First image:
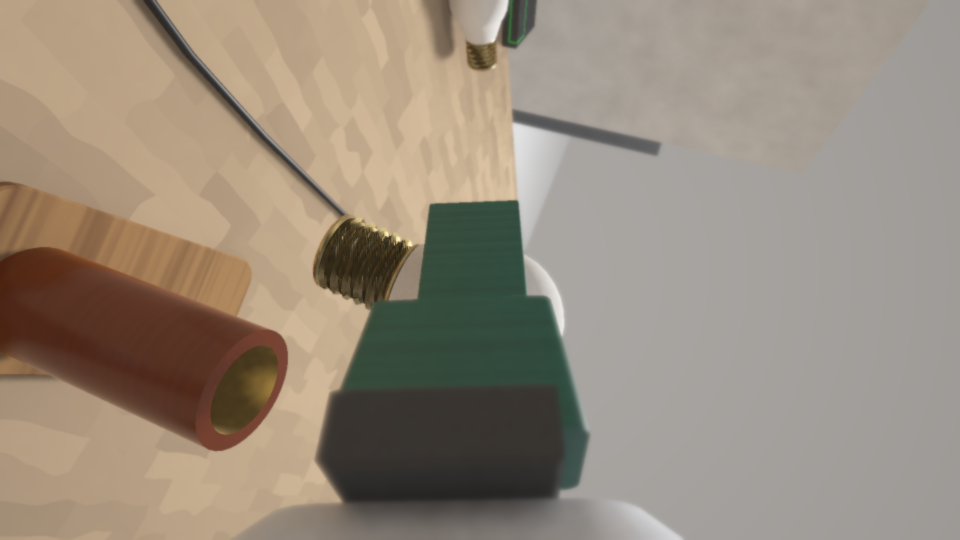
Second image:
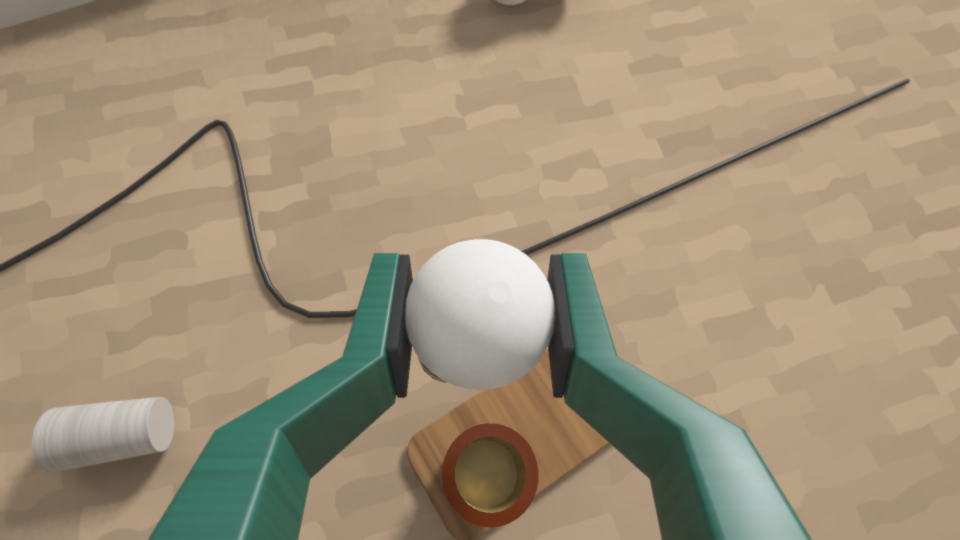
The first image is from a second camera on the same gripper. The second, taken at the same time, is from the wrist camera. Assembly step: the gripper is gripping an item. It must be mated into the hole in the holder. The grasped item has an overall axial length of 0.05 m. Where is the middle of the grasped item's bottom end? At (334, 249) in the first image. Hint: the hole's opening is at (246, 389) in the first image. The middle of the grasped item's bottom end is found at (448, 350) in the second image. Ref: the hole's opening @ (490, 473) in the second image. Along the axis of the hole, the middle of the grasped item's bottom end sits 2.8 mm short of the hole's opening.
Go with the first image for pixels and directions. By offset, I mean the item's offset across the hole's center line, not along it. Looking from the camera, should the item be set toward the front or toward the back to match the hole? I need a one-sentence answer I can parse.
It should be set toward the front.
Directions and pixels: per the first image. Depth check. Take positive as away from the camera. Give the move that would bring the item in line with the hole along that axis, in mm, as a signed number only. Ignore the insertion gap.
-4
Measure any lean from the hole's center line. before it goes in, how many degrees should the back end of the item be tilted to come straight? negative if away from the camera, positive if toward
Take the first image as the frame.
+8.4°
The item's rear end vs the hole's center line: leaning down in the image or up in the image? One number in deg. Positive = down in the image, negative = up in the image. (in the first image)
4.6
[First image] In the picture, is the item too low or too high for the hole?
It's too high in the picture.
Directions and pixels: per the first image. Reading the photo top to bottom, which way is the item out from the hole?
Toward the top
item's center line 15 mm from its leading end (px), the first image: (398, 278)
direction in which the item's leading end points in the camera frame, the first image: [-0.91, -0.40, 0.12]
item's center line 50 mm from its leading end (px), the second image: (499, 291)
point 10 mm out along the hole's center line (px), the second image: (494, 473)
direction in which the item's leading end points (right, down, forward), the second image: [-0.23, 0.34, 0.91]
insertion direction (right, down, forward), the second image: [-0.07, 0.36, 0.93]
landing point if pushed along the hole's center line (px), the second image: (448, 352)
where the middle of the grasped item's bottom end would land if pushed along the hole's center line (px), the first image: (322, 245)
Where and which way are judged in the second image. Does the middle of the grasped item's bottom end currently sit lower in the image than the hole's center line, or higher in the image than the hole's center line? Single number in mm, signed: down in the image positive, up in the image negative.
-30
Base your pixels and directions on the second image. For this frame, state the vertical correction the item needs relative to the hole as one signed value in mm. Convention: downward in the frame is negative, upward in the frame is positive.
-30 mm
